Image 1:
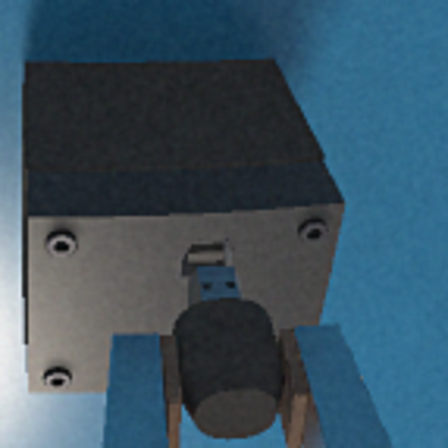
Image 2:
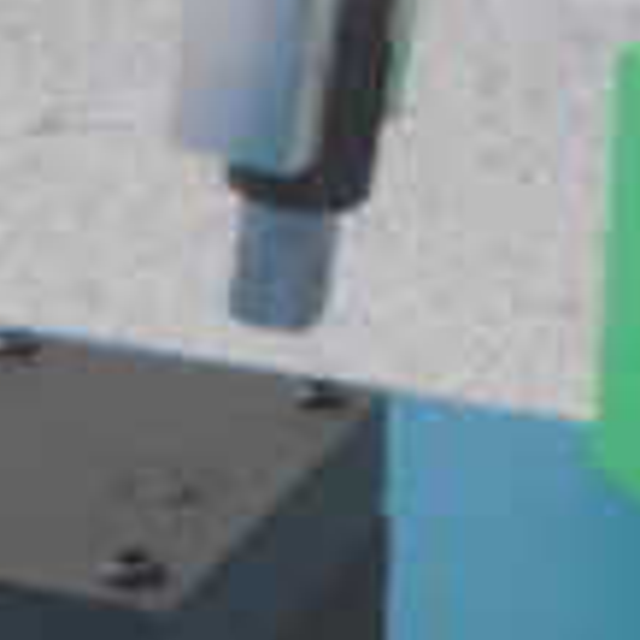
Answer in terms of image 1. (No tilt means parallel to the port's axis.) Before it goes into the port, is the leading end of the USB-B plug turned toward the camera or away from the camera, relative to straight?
away
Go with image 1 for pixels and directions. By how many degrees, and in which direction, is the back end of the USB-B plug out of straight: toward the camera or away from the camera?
8°, toward the camera
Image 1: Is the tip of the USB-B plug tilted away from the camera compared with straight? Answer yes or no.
yes
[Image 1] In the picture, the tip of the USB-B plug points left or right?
right
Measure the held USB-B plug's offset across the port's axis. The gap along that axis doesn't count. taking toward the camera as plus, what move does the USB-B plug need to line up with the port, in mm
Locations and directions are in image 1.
-10.5 mm
